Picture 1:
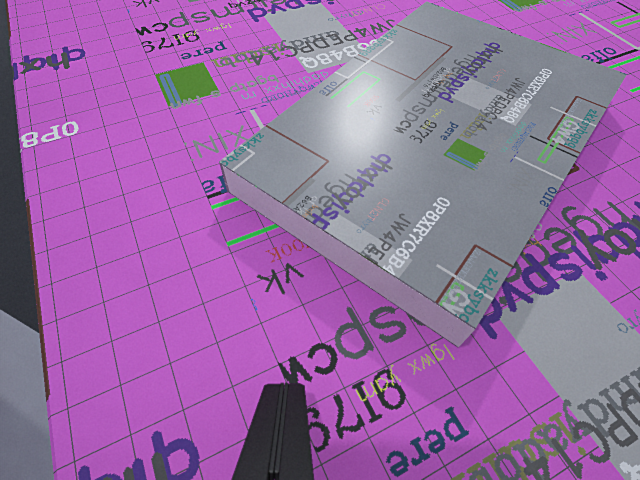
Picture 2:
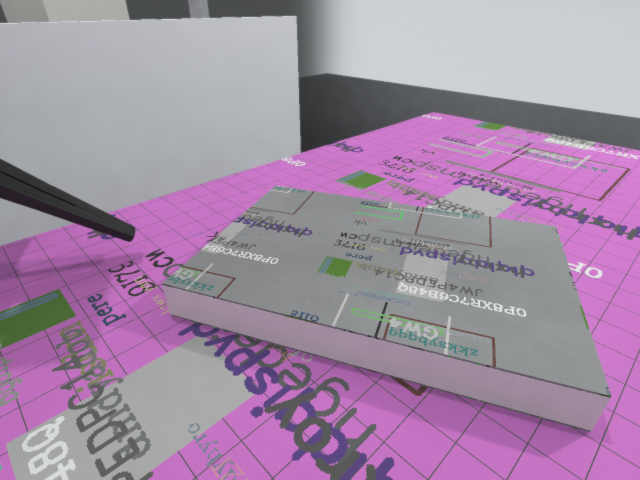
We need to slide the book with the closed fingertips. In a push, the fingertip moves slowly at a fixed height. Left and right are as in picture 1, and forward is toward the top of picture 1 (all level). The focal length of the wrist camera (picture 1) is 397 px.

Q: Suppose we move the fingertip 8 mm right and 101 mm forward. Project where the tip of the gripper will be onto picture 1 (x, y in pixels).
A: (312, 163)

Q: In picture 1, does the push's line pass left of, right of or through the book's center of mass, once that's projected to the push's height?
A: Left of it

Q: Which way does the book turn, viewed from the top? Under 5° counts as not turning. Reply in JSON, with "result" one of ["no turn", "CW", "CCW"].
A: {"result": "CW"}
